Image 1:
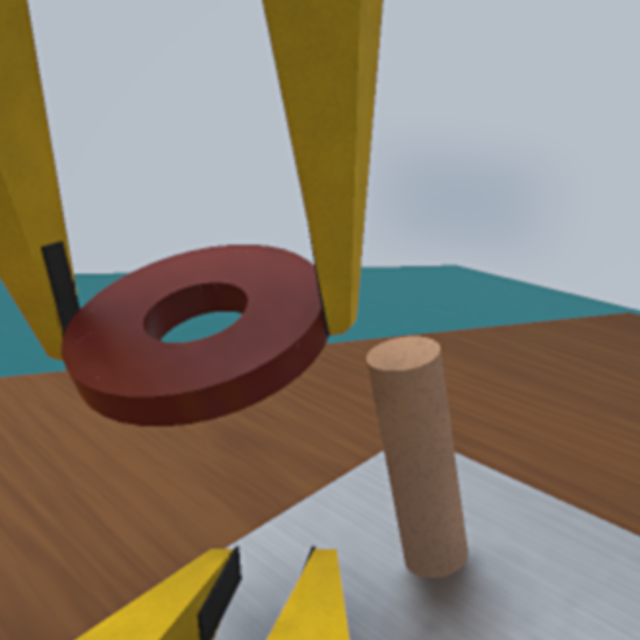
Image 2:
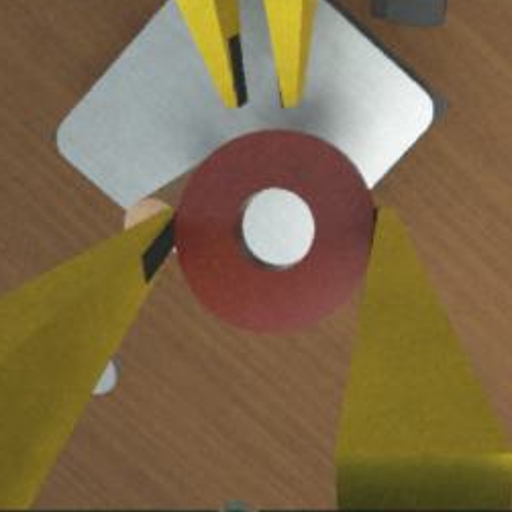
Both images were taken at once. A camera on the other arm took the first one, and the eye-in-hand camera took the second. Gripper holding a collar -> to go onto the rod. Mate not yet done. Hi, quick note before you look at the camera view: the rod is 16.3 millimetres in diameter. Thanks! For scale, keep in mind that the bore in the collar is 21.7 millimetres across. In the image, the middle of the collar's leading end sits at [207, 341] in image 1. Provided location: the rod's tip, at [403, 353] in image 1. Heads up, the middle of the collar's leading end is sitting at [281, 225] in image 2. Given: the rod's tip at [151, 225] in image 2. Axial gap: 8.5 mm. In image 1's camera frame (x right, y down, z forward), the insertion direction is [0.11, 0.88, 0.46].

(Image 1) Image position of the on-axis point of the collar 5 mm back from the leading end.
[200, 322]
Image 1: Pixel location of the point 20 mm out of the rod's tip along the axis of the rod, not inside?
[389, 267]
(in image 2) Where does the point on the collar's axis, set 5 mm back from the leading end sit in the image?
[276, 227]
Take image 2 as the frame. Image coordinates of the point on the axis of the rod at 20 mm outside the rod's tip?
[116, 251]
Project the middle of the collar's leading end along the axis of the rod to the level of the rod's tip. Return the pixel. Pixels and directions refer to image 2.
[287, 215]
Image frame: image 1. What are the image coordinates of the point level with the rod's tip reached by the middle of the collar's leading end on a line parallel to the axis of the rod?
[217, 375]
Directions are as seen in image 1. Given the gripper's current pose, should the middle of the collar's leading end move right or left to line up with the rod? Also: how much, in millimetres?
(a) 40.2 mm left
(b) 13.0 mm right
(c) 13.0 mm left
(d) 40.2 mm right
d
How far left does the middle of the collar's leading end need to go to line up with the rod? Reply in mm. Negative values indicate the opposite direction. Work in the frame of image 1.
-40.2
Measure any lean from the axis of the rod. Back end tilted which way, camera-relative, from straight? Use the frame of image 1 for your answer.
Toward the camera.
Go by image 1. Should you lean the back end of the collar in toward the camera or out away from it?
away
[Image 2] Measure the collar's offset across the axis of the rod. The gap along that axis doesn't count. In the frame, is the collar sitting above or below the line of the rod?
Above
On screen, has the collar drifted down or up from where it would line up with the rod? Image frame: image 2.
Up
